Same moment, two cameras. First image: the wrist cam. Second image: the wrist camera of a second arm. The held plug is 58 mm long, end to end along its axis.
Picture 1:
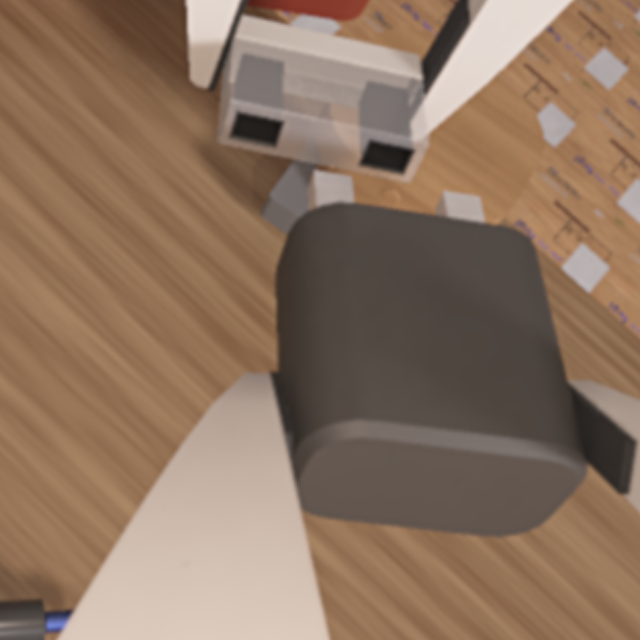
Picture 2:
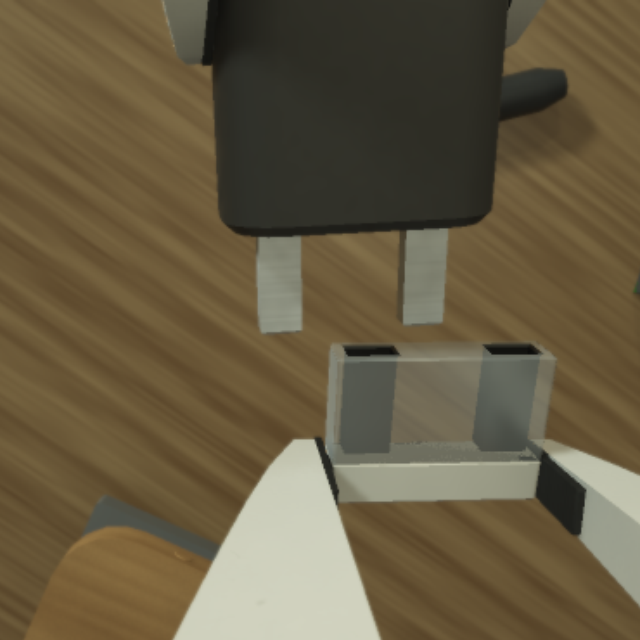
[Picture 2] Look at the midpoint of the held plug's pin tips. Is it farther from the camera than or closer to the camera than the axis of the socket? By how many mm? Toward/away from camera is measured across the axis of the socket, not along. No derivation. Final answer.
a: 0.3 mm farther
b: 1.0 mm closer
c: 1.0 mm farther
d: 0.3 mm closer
c

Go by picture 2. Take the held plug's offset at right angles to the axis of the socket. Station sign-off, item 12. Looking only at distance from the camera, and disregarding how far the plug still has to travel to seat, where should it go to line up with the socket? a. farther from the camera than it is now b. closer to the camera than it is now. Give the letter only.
b

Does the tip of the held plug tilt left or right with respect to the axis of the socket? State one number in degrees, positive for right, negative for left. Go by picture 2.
2

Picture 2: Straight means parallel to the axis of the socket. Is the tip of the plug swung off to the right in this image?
Yes.

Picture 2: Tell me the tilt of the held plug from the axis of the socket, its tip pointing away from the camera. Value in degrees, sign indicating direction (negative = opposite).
1

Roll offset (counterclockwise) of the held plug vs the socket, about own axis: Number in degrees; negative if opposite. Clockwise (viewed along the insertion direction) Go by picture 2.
1

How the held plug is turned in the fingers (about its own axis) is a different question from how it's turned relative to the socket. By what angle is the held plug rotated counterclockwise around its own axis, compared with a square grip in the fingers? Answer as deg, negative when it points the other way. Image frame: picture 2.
-10
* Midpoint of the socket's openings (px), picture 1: (322, 144)
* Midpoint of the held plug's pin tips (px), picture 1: (393, 190)
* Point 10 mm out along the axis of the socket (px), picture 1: (322, 185)
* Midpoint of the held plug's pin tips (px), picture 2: (349, 327)
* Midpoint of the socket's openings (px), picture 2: (441, 349)
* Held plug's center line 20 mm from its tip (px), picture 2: (351, 194)
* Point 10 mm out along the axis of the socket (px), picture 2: (448, 284)
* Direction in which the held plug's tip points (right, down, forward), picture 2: [0.04, 0.91, 0.42]
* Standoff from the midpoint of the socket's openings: 2.5 mm
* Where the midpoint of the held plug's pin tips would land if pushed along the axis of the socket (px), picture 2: (348, 342)
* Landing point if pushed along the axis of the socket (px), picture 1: (392, 180)

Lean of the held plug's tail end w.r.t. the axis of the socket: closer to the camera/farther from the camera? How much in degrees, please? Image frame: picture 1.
1 degree farther
